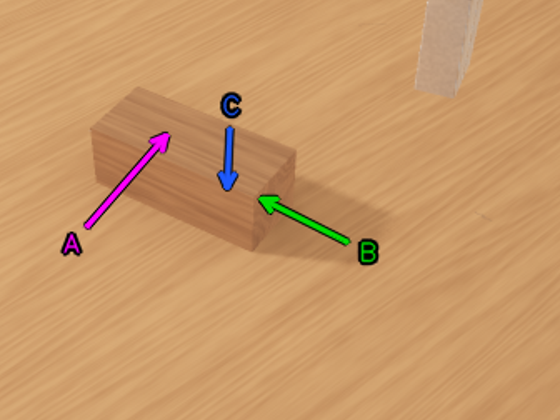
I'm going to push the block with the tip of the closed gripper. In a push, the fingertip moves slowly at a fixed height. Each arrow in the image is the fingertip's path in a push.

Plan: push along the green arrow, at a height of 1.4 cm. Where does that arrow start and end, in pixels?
From (346, 241) to (261, 199)

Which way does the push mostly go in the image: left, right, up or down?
left

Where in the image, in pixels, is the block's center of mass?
(192, 166)

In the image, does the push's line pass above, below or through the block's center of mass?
Through it

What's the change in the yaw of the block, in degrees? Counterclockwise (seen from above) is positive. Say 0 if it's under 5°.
0
